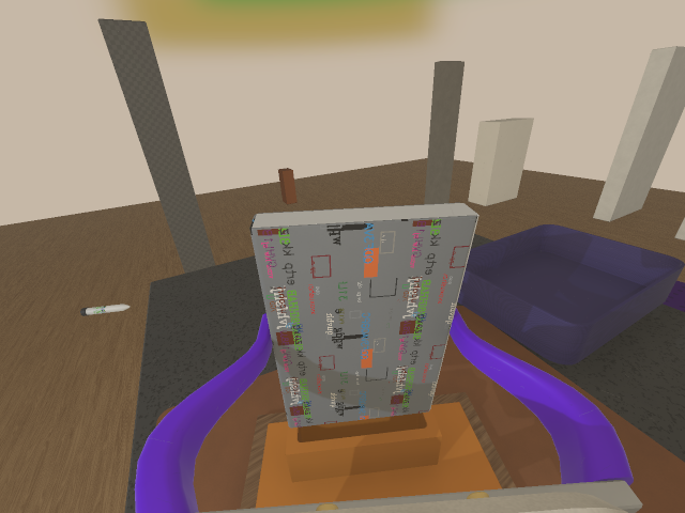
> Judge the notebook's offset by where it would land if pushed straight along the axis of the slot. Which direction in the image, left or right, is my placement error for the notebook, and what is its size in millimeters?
Left, 1.2 mm
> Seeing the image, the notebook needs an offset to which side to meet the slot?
The right
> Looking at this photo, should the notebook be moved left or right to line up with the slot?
It should be moved right.
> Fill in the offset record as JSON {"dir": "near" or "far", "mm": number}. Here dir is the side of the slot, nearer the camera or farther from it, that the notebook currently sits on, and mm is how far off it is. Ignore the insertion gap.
{"dir": "near", "mm": 8.3}
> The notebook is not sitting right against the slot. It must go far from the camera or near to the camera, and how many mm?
Far from the camera, by 8.3 mm.
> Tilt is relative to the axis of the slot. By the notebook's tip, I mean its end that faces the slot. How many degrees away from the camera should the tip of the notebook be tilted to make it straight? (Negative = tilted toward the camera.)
-4°
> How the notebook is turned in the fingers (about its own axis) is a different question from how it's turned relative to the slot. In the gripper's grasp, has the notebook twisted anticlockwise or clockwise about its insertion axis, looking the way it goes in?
Anticlockwise
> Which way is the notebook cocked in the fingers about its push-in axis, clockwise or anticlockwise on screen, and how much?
anticlockwise, 3°
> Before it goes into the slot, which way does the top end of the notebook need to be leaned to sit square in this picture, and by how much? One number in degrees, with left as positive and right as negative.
2°
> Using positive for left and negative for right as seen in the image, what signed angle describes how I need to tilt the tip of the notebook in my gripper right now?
-2°
